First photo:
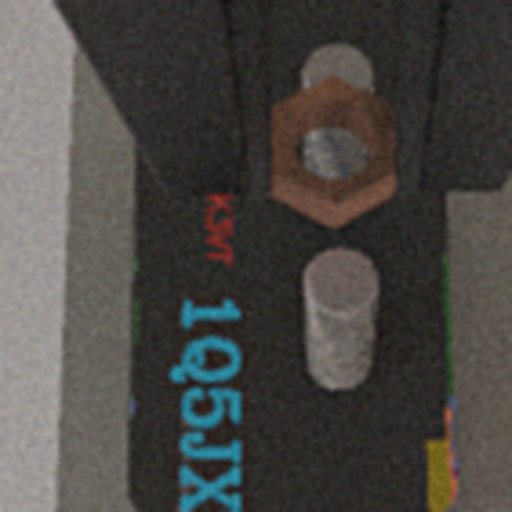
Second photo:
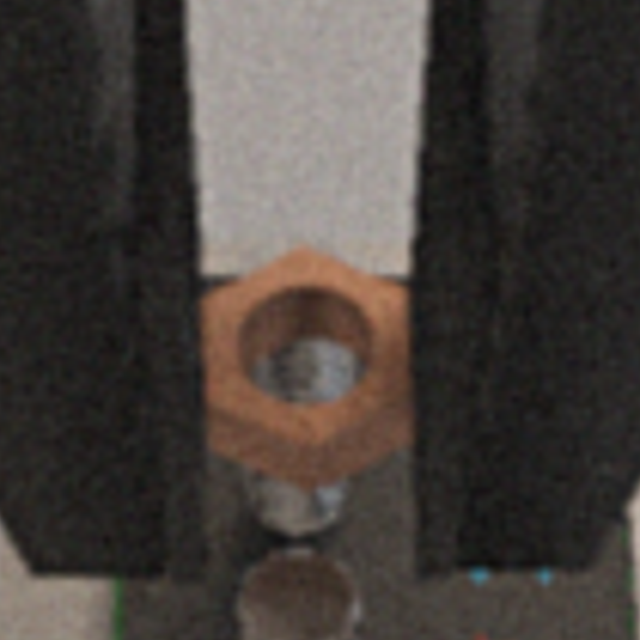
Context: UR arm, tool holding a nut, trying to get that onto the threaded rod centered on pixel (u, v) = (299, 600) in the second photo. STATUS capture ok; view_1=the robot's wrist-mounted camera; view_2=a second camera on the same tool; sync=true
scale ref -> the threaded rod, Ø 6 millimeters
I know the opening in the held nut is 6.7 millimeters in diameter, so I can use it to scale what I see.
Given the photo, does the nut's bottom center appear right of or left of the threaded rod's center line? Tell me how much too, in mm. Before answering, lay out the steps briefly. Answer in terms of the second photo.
Bottom at [310, 399], threaded rod at [299, 600]
Gap along the axis ≈ 2.9 mm
Pushed straight on, it lands at [310, 429]
Its miss has a component of 10.2 px right
Scale that way ≈ 20.31 px/mm
Offset = 10.2 / 20.31 = 0.5 mm
Answer: 0.5 mm right
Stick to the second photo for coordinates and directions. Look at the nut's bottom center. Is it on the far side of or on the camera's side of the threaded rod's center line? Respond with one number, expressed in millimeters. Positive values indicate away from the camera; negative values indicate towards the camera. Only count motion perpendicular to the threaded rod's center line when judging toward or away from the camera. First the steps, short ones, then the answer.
The second photo: bottom at [310, 399], threaded rod at [299, 600]
The first photo: bottom at [331, 165], threaded rod at [337, 74]
Let g be the gap along the axis, d the offset away from the second photo's camera, and s the offset to the right in the second photo
s ≈ 0.5 mm
In the second photo it looks 9.8 mm out along the axis: 0.45 g + 0.89 d = 9.8
In the first photo it looks -7.3 mm out along the axis: 0.45 g - 0.89 d - 0.01 s = -7.3
Solving: g = 2.8 mm, d = 9.6 mm
Answer: 9.6
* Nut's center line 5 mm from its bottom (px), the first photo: [334, 139]
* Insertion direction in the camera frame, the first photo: [0.00, 0.31, 0.95]
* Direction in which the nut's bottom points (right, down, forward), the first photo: [-0.05, 0.32, 0.95]
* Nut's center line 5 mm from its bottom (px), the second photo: [305, 345]
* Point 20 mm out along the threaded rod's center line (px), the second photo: [299, 385]
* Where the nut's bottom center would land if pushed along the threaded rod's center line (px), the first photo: [331, 179]
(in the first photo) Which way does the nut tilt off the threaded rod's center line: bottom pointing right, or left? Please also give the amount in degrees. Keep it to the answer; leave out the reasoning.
2 deg left
